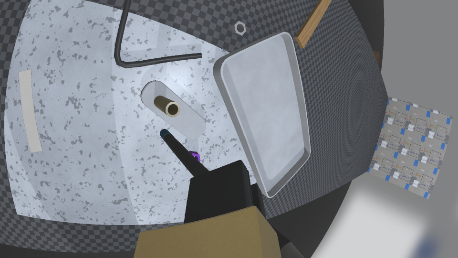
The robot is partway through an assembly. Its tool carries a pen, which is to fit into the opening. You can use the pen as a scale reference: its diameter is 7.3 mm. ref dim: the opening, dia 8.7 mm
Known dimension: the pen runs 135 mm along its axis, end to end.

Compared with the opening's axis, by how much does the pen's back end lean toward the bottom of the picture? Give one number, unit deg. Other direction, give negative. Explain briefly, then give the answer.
Leading end at (163, 133)
50 mm back along its center line: (186, 158)
If it were straight, that would be at (188, 159)
The difference has a component of 1.4 px toward the top of the picture
At about 1.6 px/mm, that's 1.4 / 1.6 = 0.9 mm
Its back end leans asin(0.9 / 50) = 1° that way, so its leading end points toward the bottom of the picture
So: -1
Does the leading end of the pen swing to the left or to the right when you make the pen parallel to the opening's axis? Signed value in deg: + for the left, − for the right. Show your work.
Leading end at (163, 133)
50 mm back along its center line: (186, 158)
If it were straight, that would be at (188, 159)
The difference has a component of 1.9 px to the left
At about 1.7 px/mm, that's 1.9 / 1.7 = 1.1 mm
Its back end leans asin(1.1 / 50) = 1° that way, so its leading end points to the right
So: 1
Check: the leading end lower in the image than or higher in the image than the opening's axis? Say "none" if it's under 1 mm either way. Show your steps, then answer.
Leading end at (163, 133), opening at (173, 109)
Gap along the axis ≈ 0.2 mm
Pushed straight in, it lands at (163, 132)
Its miss has a component of 21.4 px toward the bottom of the picture
Scale that way ≈ 1.24 px/mm
Offset = 21.4 / 1.24 = 17.3 mm
So: lower
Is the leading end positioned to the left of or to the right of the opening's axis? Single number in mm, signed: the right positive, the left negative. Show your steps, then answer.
Leading end at (163, 133), opening at (173, 109)
Gap along the axis ≈ 0.2 mm
Pushed straight in, it lands at (163, 132)
Its miss has a component of 11.6 px to the left
Scale that way ≈ 1.22 px/mm
Offset = 11.6 / 1.22 = 9.5 mm
So: -9.5
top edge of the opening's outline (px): (172, 104)
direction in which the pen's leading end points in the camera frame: [-0.55, -0.27, 0.79]
